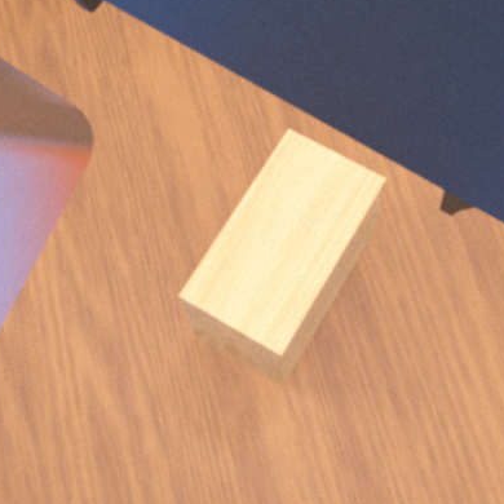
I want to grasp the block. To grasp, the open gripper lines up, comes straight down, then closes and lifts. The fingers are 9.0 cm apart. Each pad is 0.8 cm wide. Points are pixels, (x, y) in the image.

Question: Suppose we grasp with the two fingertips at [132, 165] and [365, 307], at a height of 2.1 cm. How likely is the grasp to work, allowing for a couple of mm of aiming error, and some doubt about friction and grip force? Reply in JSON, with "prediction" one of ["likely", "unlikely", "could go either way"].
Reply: {"prediction": "likely"}
